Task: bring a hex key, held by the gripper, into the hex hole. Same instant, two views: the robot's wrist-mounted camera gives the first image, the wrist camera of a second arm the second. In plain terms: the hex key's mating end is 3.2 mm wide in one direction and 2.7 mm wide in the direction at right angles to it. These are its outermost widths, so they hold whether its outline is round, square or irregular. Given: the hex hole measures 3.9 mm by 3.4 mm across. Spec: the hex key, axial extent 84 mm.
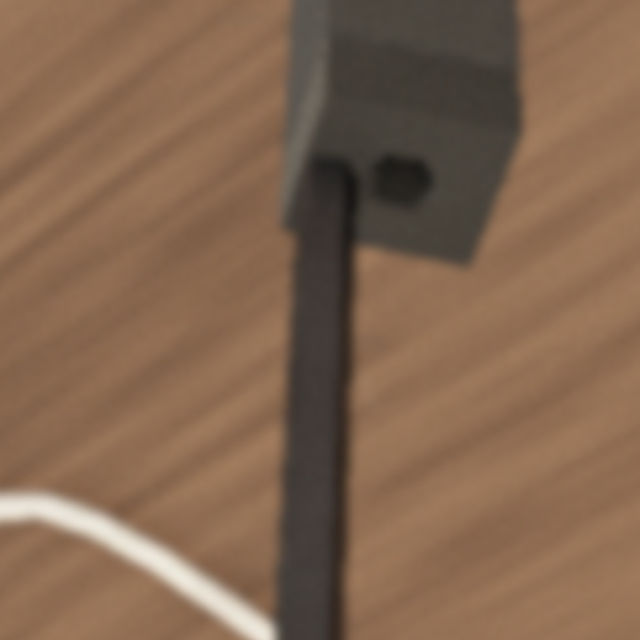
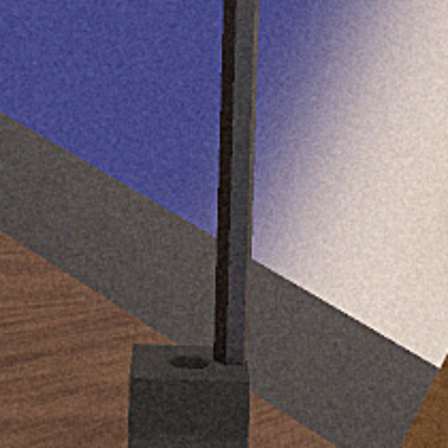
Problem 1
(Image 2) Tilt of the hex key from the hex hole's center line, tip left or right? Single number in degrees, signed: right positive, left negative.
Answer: 0
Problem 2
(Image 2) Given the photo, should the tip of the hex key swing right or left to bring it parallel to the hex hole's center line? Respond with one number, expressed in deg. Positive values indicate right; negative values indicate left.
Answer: 0
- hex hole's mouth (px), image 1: (399,183)
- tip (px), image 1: (328,174)
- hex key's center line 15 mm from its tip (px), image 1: (319,386)
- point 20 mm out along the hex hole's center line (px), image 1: (396,475)
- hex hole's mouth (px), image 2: (189,361)
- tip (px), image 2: (230,360)
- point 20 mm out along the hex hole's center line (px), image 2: (193,135)
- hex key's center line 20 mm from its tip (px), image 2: (237,134)
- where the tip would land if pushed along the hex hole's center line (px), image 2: (230,362)
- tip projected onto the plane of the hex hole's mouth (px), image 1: (328,172)
